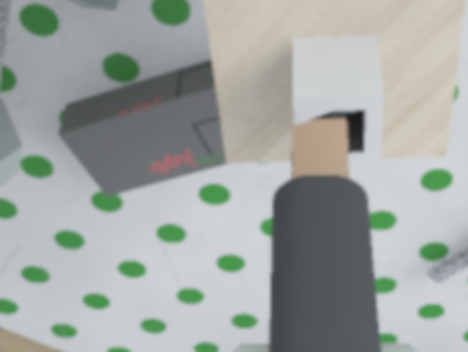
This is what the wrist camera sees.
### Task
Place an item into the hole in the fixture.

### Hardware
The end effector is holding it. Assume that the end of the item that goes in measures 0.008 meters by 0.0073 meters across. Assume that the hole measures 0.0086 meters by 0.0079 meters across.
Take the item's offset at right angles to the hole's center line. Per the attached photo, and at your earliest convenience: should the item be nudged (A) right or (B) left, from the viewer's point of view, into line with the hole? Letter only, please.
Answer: A
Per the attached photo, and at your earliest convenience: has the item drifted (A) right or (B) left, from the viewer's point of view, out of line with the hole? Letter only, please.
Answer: B
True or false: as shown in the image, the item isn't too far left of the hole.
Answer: False
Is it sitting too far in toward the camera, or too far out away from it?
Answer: Too far in toward the camera
